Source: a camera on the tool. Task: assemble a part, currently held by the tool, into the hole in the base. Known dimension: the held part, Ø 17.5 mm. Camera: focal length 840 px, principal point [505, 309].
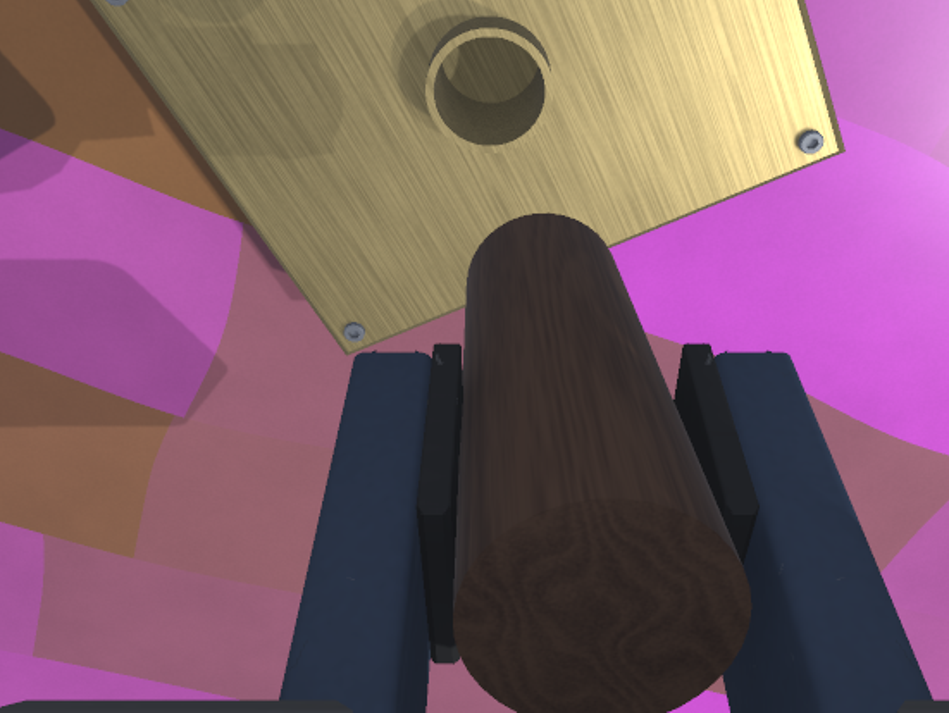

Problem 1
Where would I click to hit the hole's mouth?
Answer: [489, 93]
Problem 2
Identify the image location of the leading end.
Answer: [542, 285]
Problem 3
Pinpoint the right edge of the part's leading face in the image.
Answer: [617, 282]
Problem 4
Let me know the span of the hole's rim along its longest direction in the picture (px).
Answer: 111
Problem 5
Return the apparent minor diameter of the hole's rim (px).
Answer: 108
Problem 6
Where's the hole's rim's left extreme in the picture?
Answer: [433, 95]
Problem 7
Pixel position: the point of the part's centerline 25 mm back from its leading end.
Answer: [561, 391]
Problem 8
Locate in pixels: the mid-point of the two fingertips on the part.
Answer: [566, 422]
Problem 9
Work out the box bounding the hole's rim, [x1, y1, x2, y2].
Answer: [433, 36, 545, 145]
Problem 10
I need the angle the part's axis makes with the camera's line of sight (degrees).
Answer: 22.4
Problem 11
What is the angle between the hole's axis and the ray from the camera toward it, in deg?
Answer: 18.7
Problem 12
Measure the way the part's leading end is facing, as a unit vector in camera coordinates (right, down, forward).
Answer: [-0.03, -0.40, 0.92]
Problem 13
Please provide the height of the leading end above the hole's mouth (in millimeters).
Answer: 48.5
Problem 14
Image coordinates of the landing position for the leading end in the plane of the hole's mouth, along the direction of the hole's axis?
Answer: [528, 131]
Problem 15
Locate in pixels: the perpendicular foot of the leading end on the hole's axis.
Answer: [486, 236]
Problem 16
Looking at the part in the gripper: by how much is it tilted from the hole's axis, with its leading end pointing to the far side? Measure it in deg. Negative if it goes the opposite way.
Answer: 9.4
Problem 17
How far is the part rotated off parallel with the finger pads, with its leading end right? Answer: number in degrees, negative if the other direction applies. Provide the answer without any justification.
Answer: -1.5
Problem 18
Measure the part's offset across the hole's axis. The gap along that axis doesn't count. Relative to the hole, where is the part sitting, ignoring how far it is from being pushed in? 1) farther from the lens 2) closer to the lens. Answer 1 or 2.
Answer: 1
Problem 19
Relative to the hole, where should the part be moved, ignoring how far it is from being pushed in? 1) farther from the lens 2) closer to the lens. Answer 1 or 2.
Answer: 2
